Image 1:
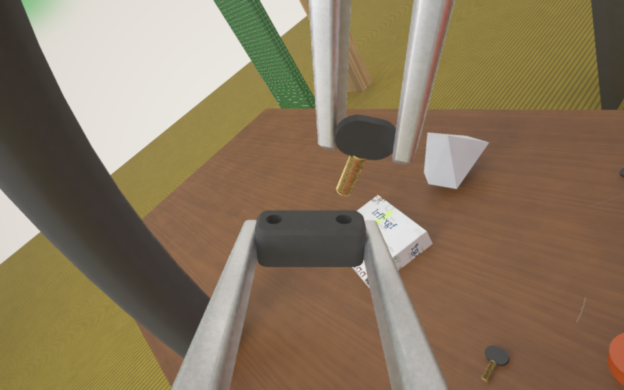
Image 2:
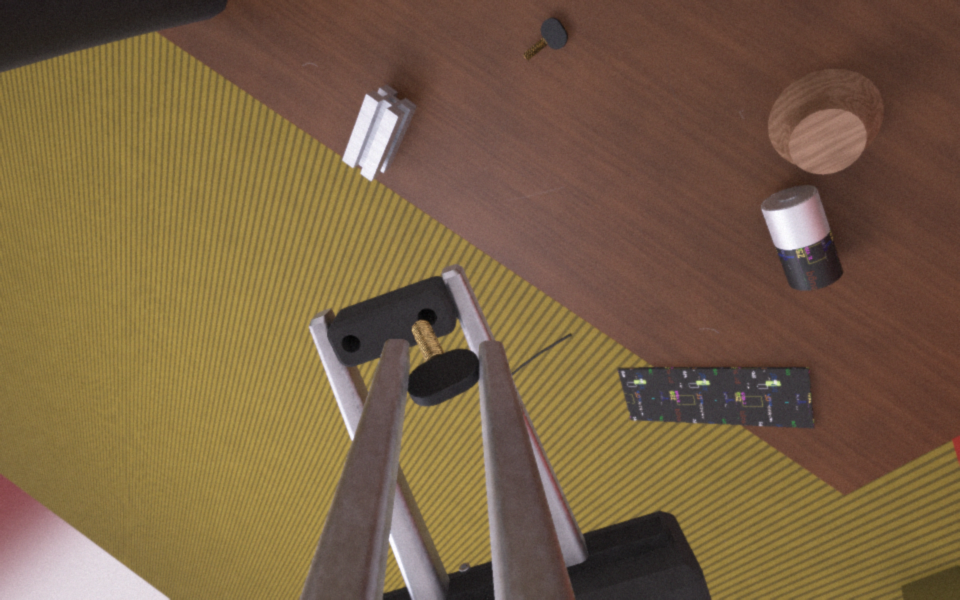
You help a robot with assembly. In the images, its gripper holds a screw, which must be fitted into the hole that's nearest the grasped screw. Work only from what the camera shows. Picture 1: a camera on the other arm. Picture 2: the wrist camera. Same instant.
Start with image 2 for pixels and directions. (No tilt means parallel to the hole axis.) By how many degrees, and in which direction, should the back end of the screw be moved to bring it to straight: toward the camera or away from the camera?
6°, toward the camera
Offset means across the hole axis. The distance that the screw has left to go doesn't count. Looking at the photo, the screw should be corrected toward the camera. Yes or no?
No
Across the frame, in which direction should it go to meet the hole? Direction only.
right
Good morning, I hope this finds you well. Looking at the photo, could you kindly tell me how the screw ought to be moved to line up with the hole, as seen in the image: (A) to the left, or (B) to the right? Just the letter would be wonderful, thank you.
B
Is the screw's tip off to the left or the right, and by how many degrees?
The left, 20°
